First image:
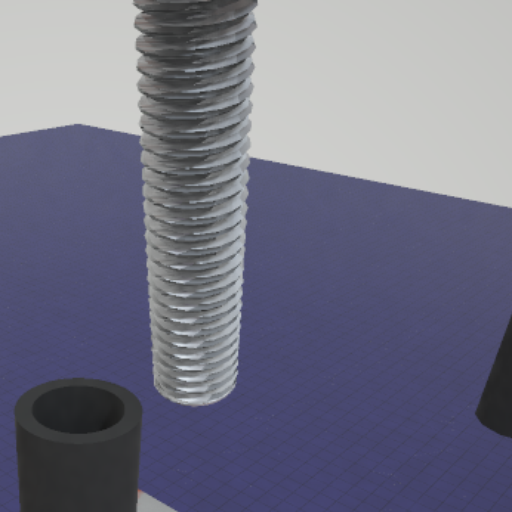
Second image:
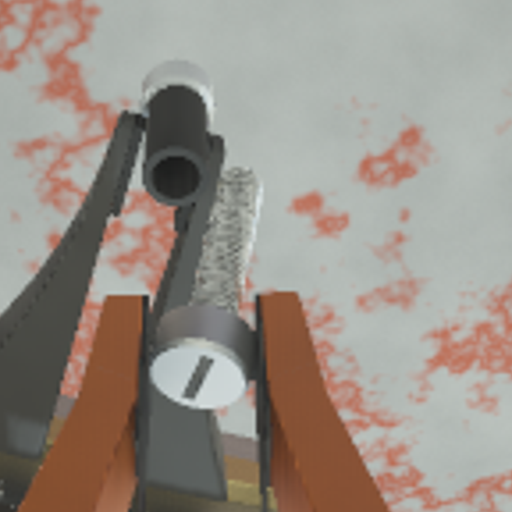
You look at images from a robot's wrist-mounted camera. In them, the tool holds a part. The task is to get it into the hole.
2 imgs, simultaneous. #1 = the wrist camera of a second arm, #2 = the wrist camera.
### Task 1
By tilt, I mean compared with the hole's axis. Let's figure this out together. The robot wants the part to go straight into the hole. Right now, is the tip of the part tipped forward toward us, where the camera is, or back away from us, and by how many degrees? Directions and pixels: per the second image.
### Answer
Forward toward us, 9 degrees.

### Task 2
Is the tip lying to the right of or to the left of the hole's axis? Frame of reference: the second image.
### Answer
Right

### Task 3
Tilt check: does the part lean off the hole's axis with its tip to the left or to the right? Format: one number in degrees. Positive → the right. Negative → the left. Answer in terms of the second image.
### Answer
10

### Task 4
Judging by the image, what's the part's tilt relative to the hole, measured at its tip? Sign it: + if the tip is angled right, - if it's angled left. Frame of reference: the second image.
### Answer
10°
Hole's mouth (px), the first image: (78, 408)
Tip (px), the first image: (195, 380)
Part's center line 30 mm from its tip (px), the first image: (194, 33)
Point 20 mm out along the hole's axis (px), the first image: (78, 186)
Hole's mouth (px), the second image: (175, 177)
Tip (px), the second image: (241, 183)
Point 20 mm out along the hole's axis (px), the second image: (174, 239)
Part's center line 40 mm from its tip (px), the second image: (203, 355)
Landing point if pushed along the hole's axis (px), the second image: (240, 179)
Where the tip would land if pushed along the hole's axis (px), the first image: (193, 392)
